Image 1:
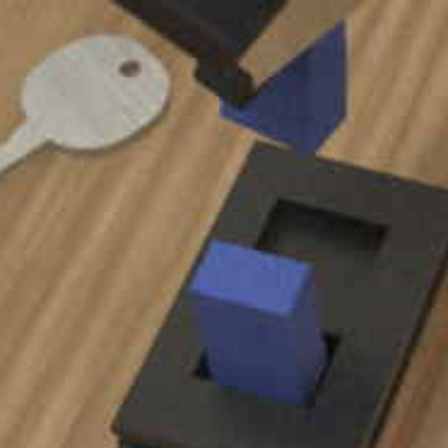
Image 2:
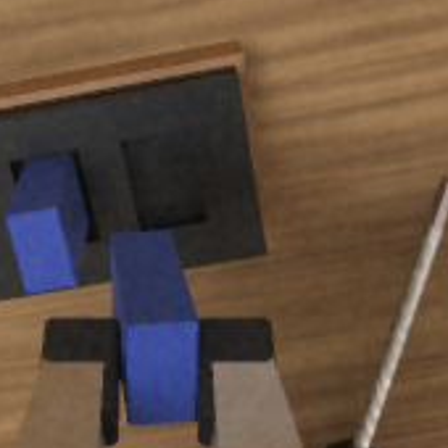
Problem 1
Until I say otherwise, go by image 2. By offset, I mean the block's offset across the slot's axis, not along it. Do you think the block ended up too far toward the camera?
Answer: No
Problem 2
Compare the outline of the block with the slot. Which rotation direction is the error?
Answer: Clockwise
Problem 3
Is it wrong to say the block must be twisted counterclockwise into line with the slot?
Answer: No
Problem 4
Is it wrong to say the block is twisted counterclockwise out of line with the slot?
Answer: Yes
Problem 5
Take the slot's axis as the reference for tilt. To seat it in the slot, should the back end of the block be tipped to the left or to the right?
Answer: left
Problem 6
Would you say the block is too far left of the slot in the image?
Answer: Yes
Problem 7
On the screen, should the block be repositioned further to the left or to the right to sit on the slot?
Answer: It should be repositioned further to the right.
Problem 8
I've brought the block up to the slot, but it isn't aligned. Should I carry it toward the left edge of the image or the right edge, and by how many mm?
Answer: The right edge, 4.0 mm
